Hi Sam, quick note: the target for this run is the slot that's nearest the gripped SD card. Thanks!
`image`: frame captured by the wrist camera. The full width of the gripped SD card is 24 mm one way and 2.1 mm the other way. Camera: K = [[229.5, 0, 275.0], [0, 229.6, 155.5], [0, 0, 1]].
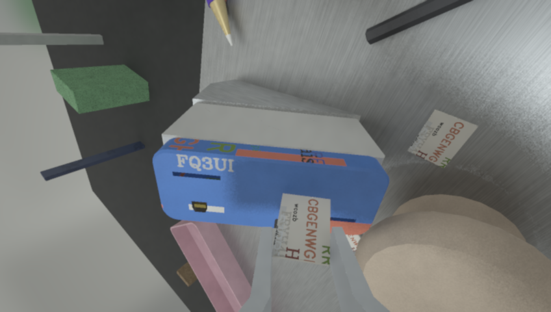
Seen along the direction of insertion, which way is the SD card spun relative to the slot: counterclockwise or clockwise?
It's spun counterclockwise.
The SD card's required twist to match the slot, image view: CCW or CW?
CW
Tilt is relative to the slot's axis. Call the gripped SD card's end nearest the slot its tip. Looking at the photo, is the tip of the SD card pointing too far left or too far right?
It's pointing too far right.
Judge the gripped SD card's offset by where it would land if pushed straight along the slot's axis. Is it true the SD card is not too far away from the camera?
Yes
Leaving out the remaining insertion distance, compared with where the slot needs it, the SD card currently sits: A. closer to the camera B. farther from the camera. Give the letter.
A
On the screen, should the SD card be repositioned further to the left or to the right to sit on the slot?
It should be repositioned further to the right.
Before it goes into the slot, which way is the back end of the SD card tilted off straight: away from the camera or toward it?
The back end is tilted 12° away from the camera.
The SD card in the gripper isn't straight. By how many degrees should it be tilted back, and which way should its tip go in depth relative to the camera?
12°, tip away from the camera
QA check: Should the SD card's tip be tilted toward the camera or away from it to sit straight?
The tip should be tilted 12° away from the camera.
